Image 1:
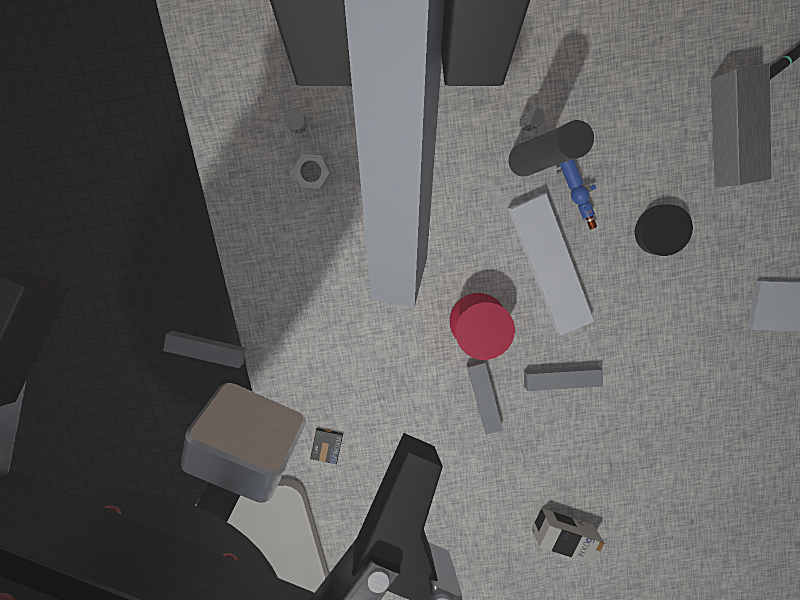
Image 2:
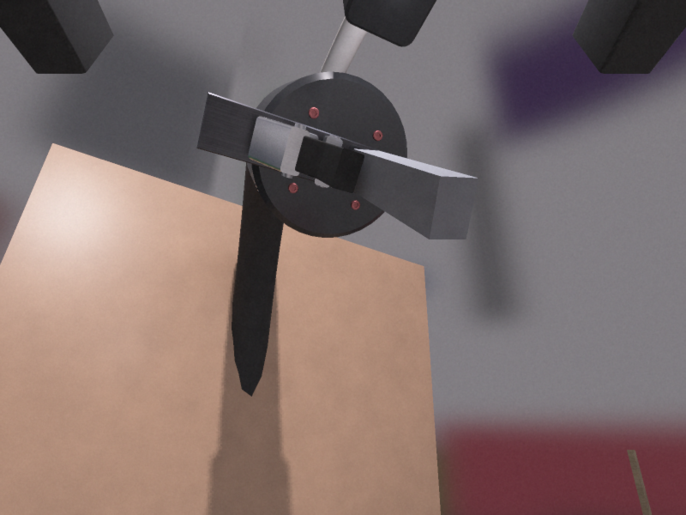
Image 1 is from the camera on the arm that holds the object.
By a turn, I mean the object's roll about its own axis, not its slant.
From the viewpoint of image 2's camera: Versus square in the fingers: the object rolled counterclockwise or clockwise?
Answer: Counterclockwise

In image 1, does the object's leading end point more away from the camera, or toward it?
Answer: Away

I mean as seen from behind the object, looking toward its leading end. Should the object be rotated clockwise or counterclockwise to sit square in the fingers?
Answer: Counterclockwise
